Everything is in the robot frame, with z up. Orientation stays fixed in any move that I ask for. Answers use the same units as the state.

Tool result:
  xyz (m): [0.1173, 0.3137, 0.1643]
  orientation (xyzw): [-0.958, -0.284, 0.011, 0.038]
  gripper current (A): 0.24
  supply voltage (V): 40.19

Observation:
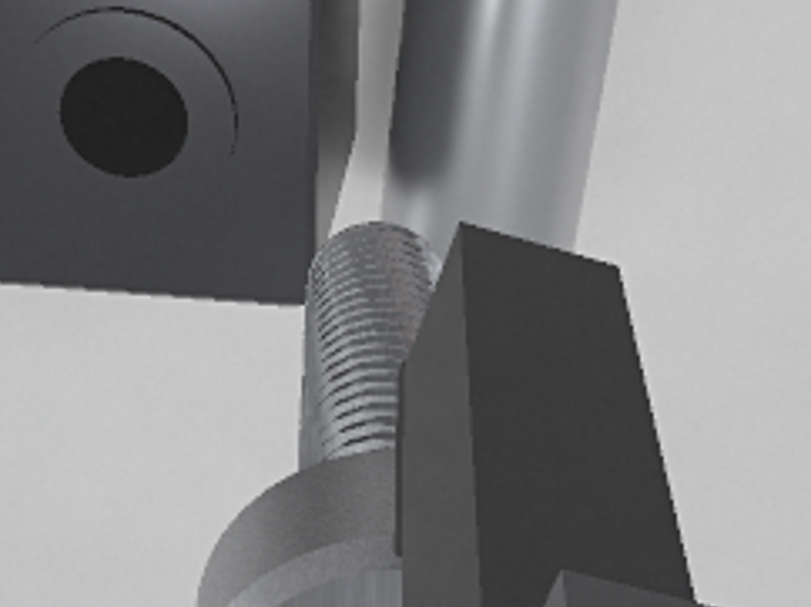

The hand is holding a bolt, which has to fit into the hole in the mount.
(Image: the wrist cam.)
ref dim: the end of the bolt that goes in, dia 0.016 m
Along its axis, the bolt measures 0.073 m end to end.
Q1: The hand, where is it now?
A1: [0.1173, 0.3137, 0.1643]
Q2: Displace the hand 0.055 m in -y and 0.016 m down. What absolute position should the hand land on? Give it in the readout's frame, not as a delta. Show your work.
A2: Now at [0.1173, 0.3137, 0.1643]
Move by [0.0000, -0.0550, -0.0160]
x: 0.1173 + 0.0000 = 0.1173
y: 0.3137 - 0.0550 = 0.2587
z: 0.1643 - 0.0160 = 0.1483
Final answer: [0.1173, 0.2587, 0.1483]
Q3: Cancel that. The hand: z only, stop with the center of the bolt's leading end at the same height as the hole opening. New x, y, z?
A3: [0.1173, 0.3137, 0.1437]
